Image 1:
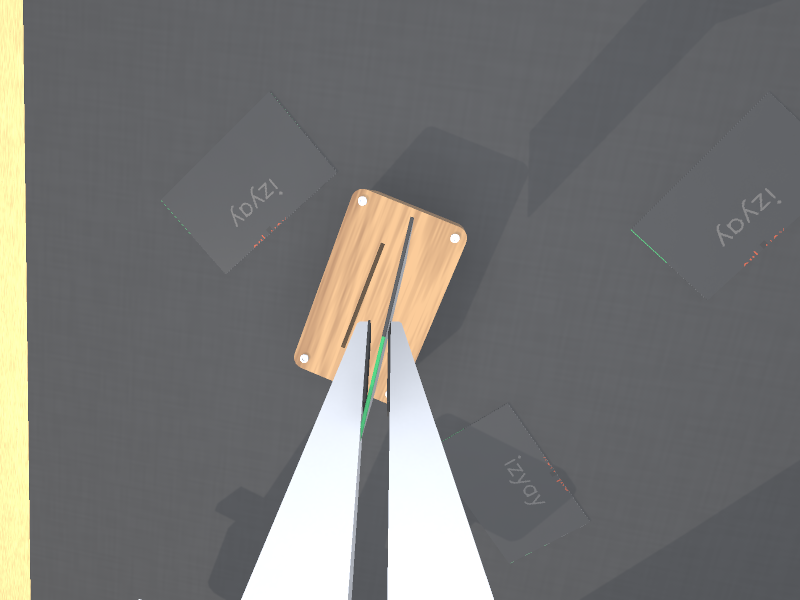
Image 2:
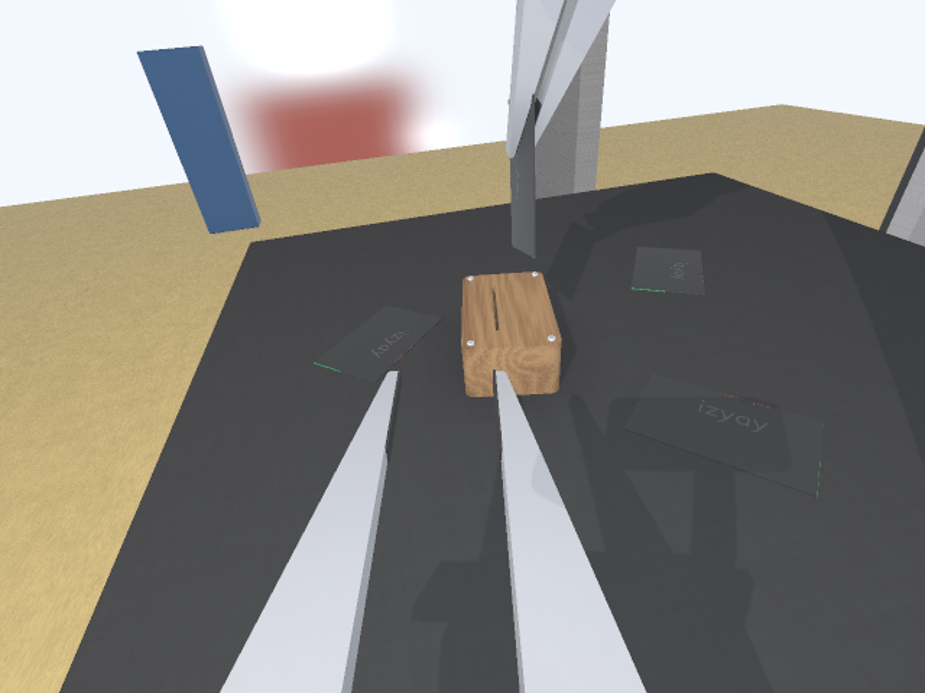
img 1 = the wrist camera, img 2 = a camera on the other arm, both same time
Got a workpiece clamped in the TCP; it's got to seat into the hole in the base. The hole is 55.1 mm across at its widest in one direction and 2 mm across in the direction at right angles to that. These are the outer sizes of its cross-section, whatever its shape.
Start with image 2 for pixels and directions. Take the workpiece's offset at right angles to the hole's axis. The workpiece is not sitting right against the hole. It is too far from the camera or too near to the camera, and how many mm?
Too far from the camera, by 3.2 mm.
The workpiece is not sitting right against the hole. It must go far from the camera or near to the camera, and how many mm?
Near to the camera, by 3.2 mm.
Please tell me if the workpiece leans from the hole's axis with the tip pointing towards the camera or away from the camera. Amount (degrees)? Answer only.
towards, 15°
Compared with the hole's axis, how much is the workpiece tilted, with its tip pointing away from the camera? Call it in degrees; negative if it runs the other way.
-15
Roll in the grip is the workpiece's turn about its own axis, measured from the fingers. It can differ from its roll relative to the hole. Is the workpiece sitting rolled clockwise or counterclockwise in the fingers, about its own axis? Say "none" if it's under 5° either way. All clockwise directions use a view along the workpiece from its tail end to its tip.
clockwise
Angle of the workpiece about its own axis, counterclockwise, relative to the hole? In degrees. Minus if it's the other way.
9
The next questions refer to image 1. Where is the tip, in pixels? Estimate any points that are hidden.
[389, 325]
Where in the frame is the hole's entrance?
[362, 296]
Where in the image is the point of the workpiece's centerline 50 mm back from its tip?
[387, 327]
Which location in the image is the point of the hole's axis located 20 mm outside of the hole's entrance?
[354, 305]
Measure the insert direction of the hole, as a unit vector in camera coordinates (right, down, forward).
[0.11, -0.19, 0.98]
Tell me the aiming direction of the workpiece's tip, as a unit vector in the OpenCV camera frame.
[0.00, 0.05, 1.00]
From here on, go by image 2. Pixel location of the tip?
[522, 251]
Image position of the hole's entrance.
[495, 307]
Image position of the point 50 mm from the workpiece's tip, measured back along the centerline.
[521, 162]
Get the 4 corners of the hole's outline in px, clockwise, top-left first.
[491, 287], [494, 287], [499, 329], [495, 330]
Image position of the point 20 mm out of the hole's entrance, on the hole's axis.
[493, 278]
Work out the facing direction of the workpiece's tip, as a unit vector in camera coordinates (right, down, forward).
[0.06, 0.94, 0.33]
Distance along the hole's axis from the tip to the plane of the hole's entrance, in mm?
35.7 mm
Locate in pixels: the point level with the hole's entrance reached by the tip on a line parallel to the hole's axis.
[523, 303]
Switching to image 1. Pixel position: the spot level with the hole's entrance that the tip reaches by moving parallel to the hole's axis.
[398, 306]
